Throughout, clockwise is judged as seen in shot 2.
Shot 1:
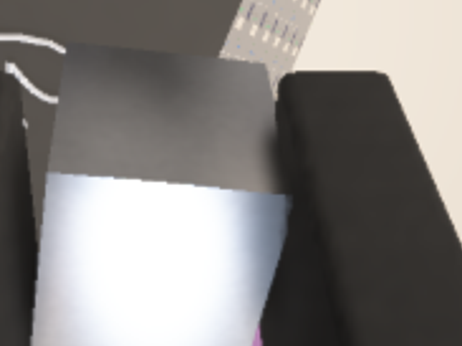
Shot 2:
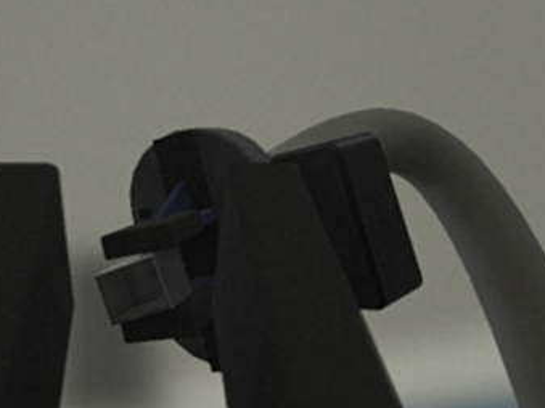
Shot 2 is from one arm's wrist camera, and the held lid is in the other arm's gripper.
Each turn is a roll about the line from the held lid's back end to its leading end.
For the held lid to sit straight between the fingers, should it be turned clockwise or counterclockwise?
clockwise
